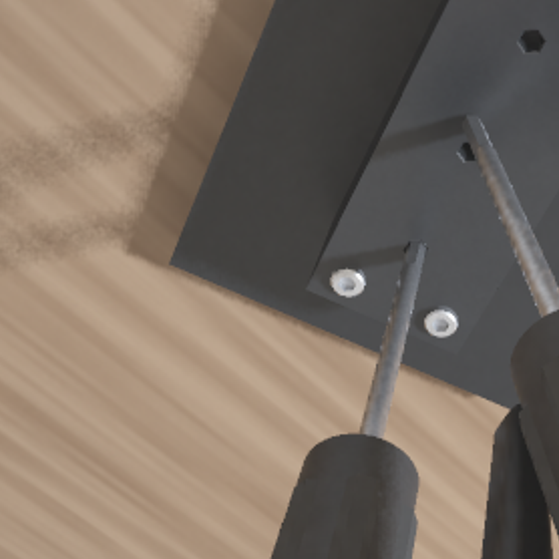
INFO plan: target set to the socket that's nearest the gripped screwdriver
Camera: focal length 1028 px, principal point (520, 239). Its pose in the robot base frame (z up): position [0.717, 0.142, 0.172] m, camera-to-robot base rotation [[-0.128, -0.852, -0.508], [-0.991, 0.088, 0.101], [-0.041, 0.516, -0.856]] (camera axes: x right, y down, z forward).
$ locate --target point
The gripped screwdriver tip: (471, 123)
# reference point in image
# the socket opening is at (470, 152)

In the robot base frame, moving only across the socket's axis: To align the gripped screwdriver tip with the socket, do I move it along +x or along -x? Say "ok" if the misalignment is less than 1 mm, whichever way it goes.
-x

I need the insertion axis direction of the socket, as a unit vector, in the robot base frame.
[0.00, 0.00, -1.00]

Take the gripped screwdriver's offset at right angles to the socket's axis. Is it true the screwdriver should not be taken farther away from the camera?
No

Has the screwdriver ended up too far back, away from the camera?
No

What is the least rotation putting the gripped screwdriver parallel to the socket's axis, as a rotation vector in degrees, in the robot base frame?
[-16, 5, 0]

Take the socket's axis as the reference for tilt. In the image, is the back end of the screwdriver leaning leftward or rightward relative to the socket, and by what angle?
Rightward, 16°

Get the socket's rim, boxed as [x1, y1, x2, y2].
[458, 142, 481, 161]

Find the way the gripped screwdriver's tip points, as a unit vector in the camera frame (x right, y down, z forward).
[-0.24, -0.54, 0.81]

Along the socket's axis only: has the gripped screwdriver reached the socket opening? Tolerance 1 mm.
yes

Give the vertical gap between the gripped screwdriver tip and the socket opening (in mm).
0.5 mm

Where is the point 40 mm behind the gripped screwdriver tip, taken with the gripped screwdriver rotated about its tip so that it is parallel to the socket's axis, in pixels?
(443, 268)

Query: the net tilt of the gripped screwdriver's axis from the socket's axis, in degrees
16 degrees
